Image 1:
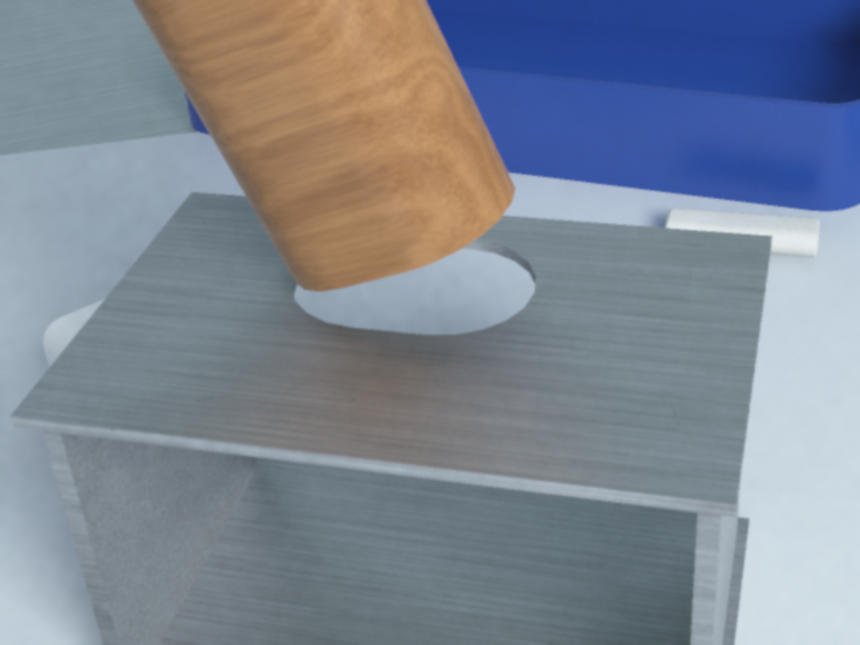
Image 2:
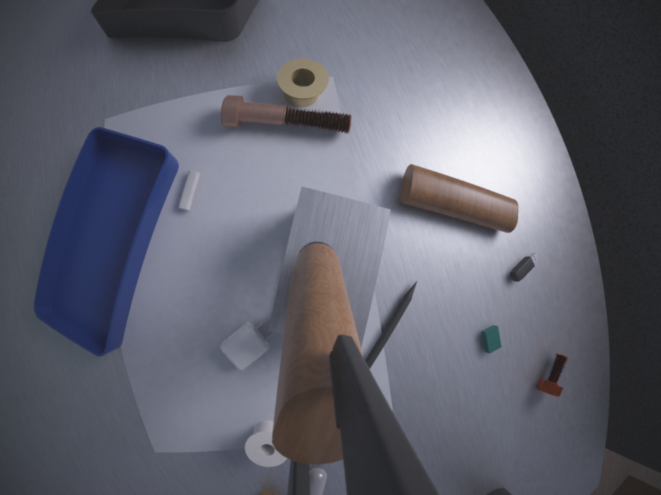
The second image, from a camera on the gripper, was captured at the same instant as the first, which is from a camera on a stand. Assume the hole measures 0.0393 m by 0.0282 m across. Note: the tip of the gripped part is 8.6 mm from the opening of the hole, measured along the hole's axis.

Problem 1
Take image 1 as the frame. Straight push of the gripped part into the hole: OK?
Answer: Not yet. Swing the gripped part's rear end 21° right and 7° to the near side, pivoting on its tip. Twist it 3° counterclockwise, as seen from its rear end. Move the gripped part 1.0 mm right and 1.2 mm to the near side. Then slide it straight in.
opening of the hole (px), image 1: [413, 281]
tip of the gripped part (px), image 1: [402, 231]
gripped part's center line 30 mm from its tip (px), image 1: [314, 64]
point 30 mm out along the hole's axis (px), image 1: [398, 110]
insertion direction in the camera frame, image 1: [0.07, 0.82, 0.56]
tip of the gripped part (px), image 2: [315, 271]
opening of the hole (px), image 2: [315, 269]
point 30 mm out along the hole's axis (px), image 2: [320, 269]
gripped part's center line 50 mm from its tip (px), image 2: [316, 308]
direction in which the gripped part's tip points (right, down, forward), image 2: [-0.06, -0.30, 0.95]
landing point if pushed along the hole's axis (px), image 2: [313, 271]
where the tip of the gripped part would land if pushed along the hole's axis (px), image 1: [406, 277]
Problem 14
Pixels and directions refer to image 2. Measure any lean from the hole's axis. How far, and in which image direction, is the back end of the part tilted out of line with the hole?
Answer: 4° to the left
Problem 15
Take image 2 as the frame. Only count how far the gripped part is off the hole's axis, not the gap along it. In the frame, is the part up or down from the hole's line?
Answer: It's down from the line in the frame.
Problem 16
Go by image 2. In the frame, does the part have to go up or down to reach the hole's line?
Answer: It has to go up in the frame.
